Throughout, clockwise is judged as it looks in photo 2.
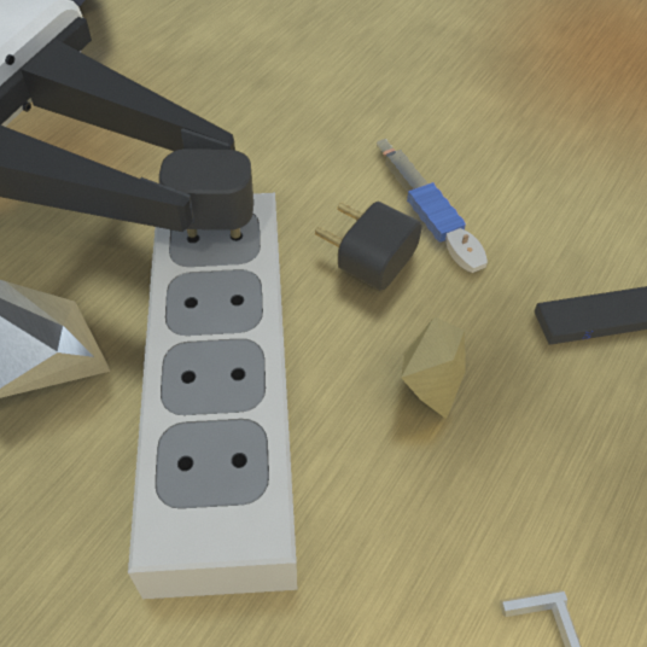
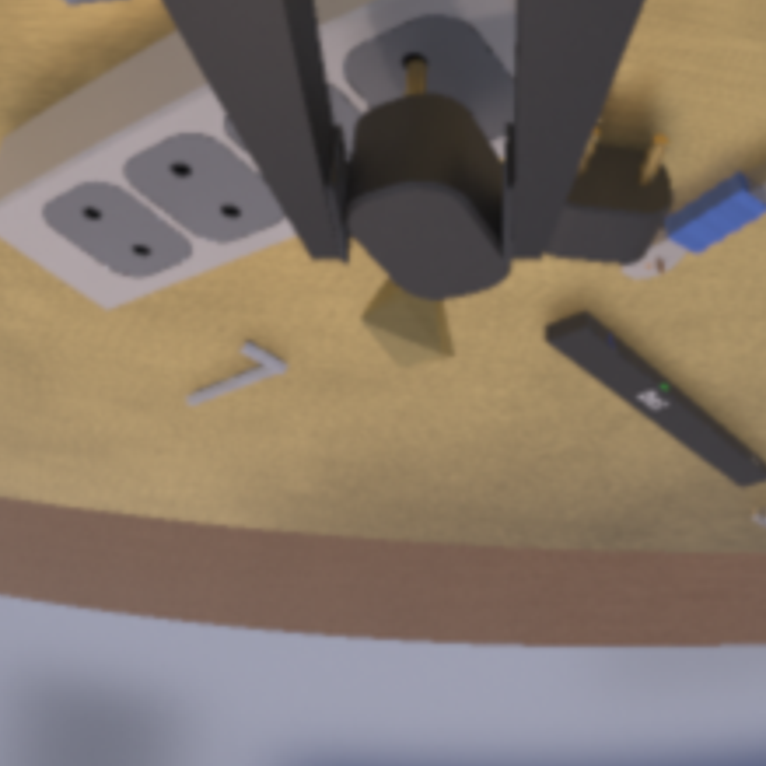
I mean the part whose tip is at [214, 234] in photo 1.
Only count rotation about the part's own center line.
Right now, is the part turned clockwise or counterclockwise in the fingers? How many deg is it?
Counterclockwise, 24°
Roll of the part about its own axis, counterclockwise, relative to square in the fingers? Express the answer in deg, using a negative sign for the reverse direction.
24
